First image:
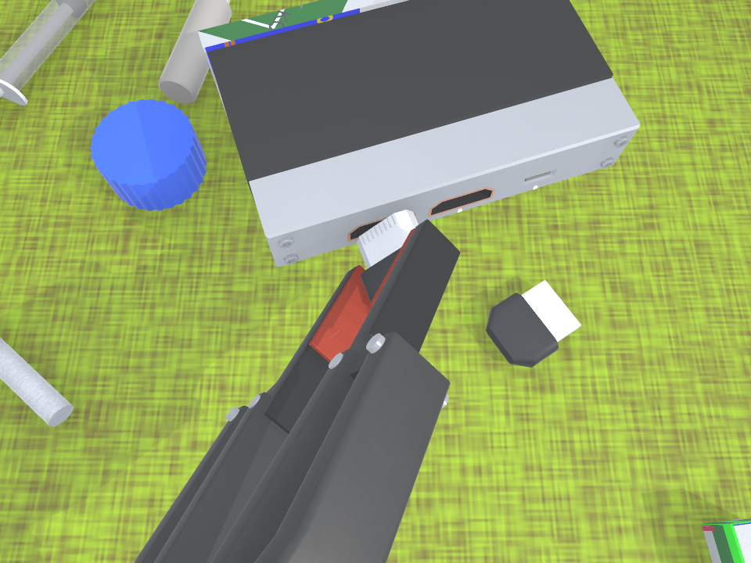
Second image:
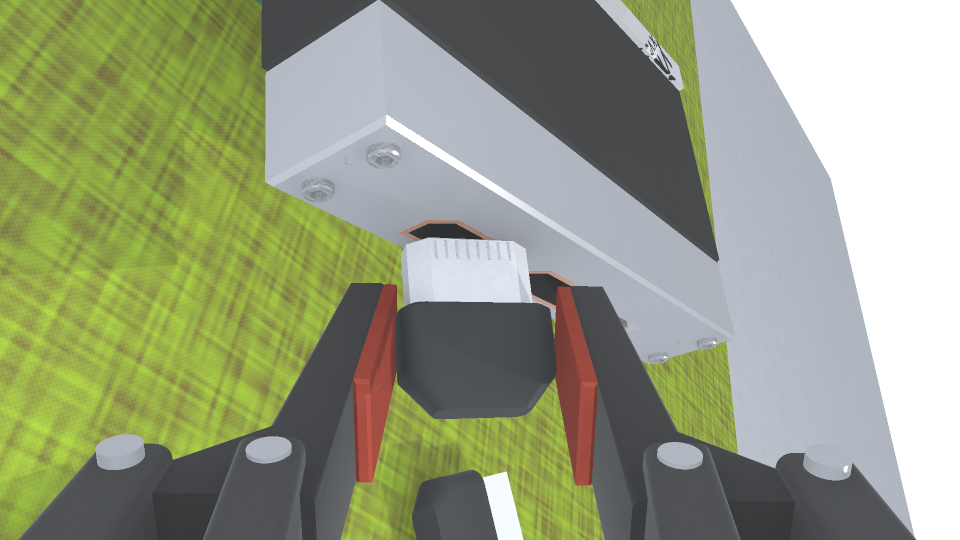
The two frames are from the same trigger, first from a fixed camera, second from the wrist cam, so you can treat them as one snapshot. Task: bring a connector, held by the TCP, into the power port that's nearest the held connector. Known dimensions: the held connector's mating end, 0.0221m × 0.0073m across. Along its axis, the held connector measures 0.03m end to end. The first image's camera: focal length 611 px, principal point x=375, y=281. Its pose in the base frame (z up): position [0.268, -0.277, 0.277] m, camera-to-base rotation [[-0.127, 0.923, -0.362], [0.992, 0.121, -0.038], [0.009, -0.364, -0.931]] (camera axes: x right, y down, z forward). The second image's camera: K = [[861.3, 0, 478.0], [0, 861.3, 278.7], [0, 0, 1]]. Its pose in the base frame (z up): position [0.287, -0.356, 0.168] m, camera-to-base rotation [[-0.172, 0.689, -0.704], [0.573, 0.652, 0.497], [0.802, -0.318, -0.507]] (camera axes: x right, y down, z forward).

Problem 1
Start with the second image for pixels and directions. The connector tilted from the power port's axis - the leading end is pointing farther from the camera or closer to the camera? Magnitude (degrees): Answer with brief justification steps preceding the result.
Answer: If it were straight, the connector would be seen about 63° from end-on
It's seen about 66° from end-on
Its rear end leans 66 - 63 = 3° farther from the camera, so its leading end points closer to the camera
Final answer: closer, 3°

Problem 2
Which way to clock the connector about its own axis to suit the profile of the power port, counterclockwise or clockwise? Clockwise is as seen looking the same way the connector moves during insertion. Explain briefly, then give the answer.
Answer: Across its leading end, its midline runs from x=404, y=245 to x=524, y=249
Matched to the power port, that would run from x=426, y=228 to x=501, y=263
So it's rolled about 37° counterclockwise
Final answer: clockwise

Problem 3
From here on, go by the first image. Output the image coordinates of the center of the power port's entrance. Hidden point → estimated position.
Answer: x=381, y=225

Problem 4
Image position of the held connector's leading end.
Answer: x=381, y=226

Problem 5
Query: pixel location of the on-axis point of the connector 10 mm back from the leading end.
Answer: x=392, y=251

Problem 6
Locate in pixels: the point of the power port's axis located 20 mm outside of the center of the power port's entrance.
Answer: x=401, y=277

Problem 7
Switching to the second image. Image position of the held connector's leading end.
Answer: x=465, y=247

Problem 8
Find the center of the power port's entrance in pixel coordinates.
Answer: x=465, y=245

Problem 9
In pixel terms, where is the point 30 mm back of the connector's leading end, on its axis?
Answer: x=482, y=412

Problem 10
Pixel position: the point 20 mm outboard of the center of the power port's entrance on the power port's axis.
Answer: x=476, y=351

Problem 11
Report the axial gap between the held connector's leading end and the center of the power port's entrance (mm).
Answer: 0.4 mm

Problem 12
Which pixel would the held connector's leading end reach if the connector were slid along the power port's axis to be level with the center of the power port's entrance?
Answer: x=465, y=245

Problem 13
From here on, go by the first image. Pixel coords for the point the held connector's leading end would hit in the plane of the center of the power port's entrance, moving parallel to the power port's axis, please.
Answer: x=381, y=225
